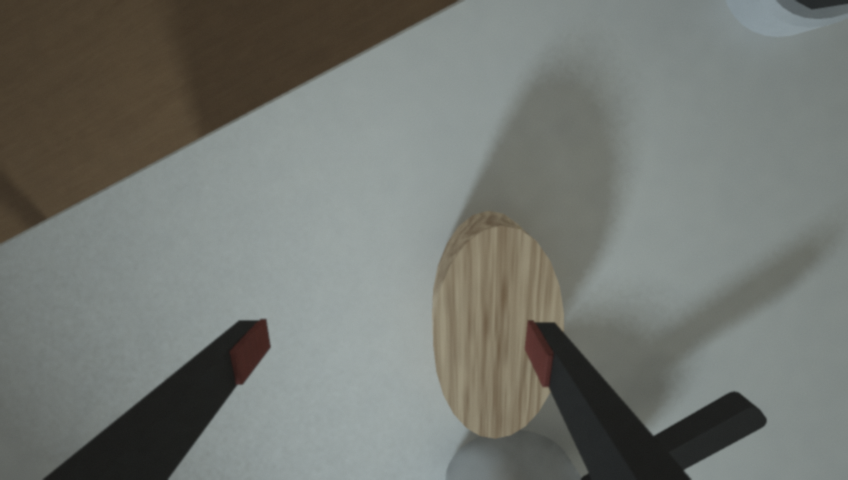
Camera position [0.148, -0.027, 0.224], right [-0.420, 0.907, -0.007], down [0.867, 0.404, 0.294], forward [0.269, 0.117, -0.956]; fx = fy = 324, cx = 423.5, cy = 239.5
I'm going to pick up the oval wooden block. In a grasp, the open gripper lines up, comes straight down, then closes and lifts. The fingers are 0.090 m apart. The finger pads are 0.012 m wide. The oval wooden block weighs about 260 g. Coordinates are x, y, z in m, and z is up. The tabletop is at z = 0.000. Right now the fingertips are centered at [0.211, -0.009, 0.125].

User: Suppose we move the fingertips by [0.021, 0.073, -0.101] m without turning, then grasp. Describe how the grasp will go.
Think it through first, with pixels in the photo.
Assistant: Open fingertips: [429, 313] and [559, 314]
Their height above the table: 0.024 m
Way in: clear.
The fingers overlap it by 0.018 m from their tips.
Width at the pads: 0.083 m
Once gripped, the pads press on it about 5° from head-on.
Weight: about 260 g
Center of mass: [491, 326], 0.012 m horizontally from the middle of where it's gripped
The pads can hold that.
Answer: It's held firmly, and lifts cleanly.
